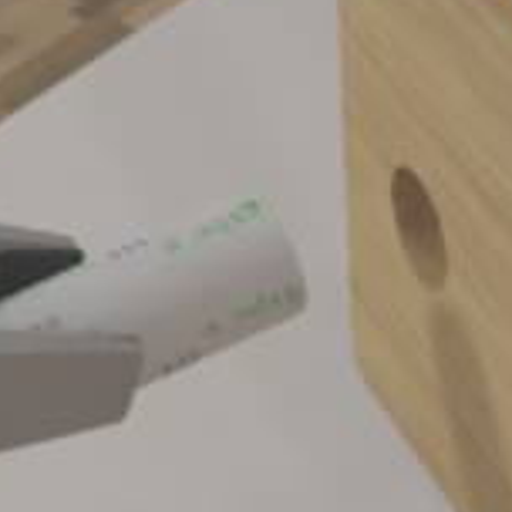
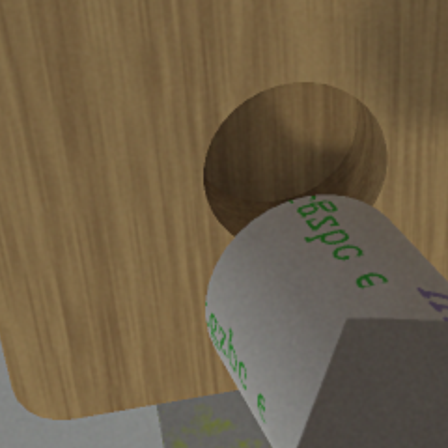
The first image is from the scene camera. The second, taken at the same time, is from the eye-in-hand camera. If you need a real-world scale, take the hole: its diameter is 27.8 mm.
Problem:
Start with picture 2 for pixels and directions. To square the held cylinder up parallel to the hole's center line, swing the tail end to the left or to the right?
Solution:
left
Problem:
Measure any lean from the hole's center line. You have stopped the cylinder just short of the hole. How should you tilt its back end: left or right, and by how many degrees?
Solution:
Left, 6.9°
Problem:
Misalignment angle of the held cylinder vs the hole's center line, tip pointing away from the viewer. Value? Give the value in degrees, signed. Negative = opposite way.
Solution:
2.0
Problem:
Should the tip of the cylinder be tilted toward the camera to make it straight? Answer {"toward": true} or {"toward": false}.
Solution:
{"toward": true}
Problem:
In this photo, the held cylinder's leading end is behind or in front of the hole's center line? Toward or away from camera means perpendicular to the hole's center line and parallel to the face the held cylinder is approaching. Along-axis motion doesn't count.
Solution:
in front
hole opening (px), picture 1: x=419, y=229
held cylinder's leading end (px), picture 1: x=274, y=252
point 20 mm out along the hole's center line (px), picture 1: x=331, y=256
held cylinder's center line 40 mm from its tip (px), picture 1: x=100, y=331
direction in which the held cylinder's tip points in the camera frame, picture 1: [0.87, -0.42, 0.27]
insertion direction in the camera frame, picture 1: [0.91, -0.31, 0.29]
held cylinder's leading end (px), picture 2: x=311, y=296
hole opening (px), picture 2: x=297, y=171
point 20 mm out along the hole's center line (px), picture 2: x=333, y=240
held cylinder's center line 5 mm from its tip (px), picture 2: x=325, y=315
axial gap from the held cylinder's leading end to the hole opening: 32.9 mm
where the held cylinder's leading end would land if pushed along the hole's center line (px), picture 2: x=255, y=173
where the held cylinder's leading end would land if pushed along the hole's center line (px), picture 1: x=419, y=207
